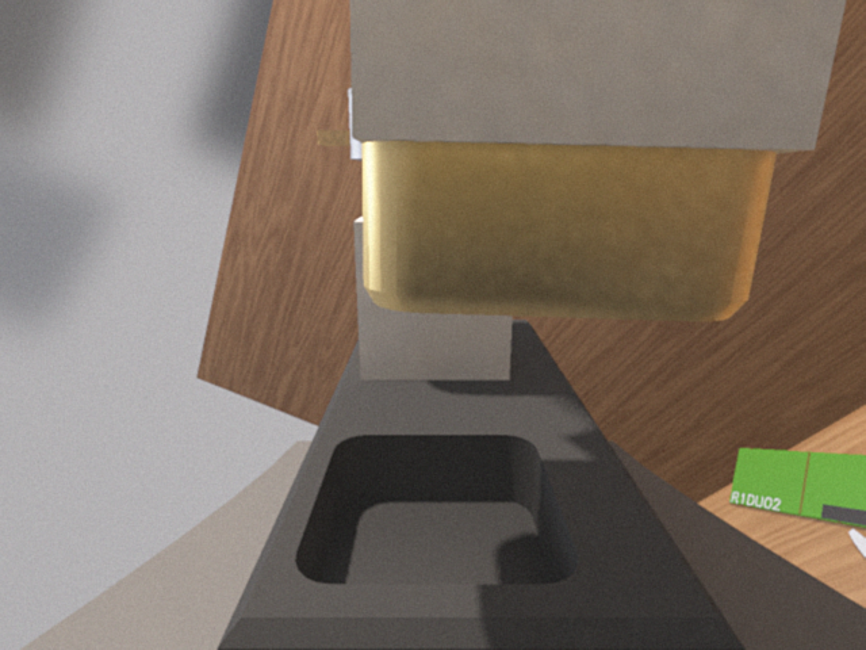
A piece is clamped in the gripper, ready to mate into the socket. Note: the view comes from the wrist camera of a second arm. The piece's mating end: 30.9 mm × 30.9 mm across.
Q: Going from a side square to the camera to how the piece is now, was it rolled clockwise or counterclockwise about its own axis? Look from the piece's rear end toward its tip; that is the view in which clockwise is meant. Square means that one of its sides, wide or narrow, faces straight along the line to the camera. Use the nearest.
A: counterclockwise

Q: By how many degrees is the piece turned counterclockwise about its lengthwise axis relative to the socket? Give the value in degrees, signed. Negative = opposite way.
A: -1

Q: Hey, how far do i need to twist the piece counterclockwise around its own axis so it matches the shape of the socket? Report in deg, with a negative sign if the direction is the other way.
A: 1

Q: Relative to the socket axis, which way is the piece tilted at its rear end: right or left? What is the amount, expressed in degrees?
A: right, 1°

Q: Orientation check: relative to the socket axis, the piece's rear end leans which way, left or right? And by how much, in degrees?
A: right, 1°

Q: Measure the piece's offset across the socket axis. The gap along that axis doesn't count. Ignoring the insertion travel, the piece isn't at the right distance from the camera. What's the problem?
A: It's too close to the camera.

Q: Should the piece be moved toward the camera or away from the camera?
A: away from the camera

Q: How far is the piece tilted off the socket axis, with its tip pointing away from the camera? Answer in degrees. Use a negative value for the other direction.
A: -1

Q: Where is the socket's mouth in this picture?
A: (436, 492)

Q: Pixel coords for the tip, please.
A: (528, 282)

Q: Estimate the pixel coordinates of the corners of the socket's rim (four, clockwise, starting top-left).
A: (339, 434), (531, 434), (589, 584), (284, 584)

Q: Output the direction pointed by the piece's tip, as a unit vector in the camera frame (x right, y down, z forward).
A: [-0.03, 0.96, 0.26]

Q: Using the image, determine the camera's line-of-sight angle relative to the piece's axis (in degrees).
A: 80°

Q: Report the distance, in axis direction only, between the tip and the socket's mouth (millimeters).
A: 29.4 mm

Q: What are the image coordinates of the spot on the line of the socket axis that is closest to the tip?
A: (436, 271)

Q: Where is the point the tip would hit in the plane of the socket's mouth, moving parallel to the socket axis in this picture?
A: (515, 522)
